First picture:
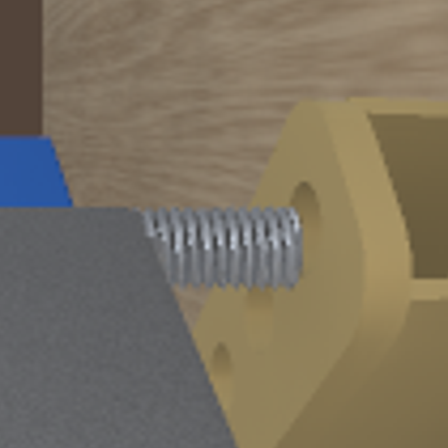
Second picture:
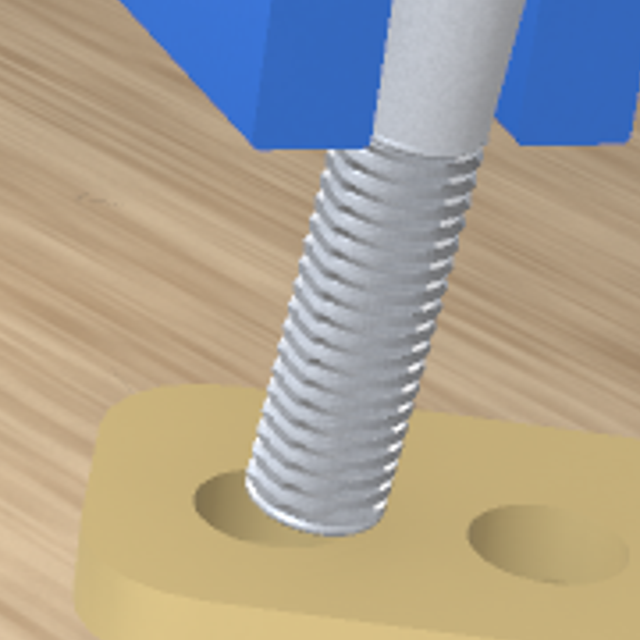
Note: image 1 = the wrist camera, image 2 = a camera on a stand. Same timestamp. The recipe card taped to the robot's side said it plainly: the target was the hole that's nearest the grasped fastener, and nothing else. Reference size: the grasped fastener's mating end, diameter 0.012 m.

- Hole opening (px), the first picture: (303, 229)
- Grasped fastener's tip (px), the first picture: (293, 247)
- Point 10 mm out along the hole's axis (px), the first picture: (236, 228)
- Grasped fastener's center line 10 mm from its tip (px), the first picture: (225, 247)
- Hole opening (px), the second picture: (274, 508)
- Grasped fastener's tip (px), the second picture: (313, 498)
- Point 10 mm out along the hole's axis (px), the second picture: (289, 398)
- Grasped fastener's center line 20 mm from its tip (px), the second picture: (369, 287)
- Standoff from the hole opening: 1 mm
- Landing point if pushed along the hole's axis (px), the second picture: (312, 507)
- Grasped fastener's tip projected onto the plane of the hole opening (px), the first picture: (298, 247)
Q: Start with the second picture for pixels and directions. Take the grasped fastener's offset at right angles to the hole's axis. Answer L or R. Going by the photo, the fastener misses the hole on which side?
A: R
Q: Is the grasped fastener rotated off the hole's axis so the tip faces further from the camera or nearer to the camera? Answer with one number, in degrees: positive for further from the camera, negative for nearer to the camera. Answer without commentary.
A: 4
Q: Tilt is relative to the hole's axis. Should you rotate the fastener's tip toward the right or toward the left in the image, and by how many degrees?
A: Toward the right, 6°
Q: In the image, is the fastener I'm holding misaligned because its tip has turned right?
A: No
